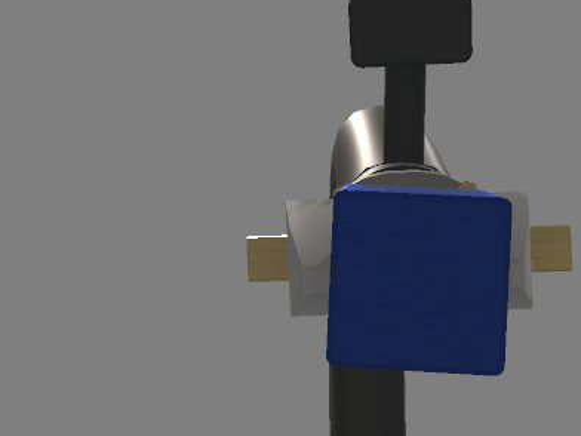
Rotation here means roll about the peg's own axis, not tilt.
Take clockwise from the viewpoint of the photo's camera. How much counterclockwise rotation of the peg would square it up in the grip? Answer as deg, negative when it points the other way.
5
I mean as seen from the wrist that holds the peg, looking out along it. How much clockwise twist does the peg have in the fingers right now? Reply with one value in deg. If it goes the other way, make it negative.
-5
